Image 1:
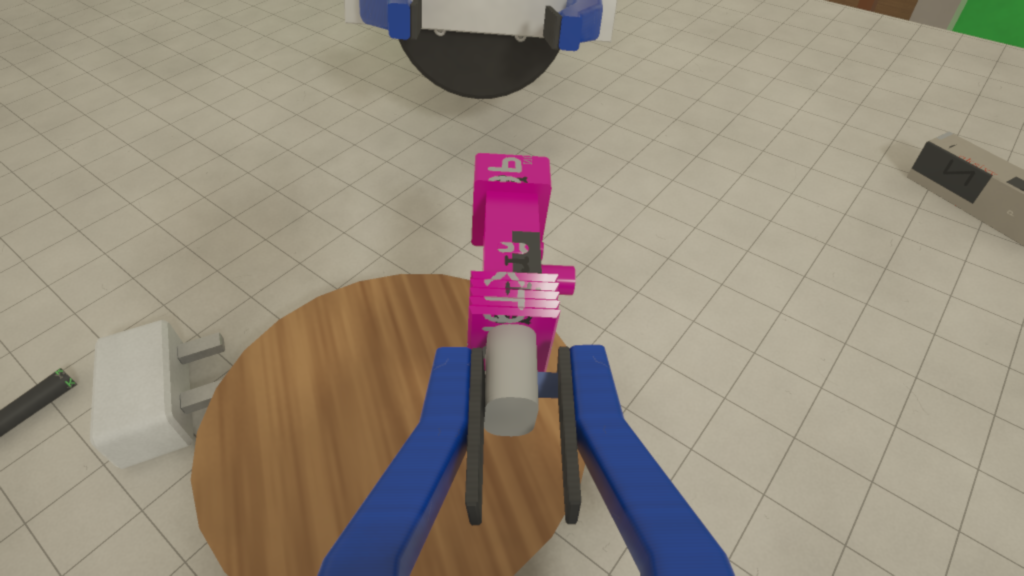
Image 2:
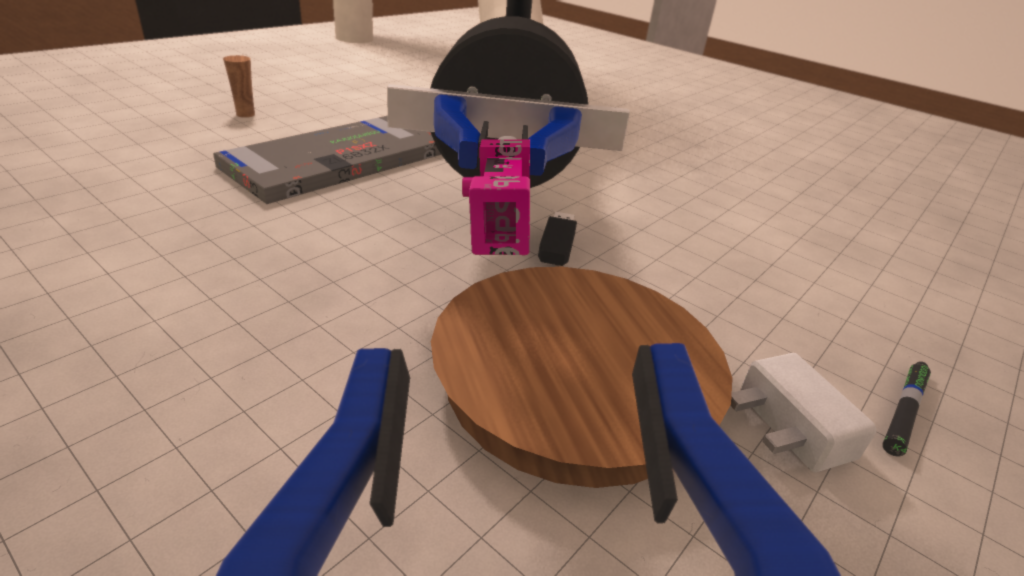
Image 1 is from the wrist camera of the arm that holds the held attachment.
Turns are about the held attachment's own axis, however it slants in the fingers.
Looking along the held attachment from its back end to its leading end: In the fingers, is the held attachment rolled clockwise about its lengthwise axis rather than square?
yes
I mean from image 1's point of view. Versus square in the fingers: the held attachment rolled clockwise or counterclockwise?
clockwise
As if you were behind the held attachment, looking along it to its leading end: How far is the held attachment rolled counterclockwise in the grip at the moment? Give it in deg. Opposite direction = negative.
-6
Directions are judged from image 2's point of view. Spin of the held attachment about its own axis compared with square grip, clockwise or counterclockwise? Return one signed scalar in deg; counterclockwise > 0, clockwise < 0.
+6
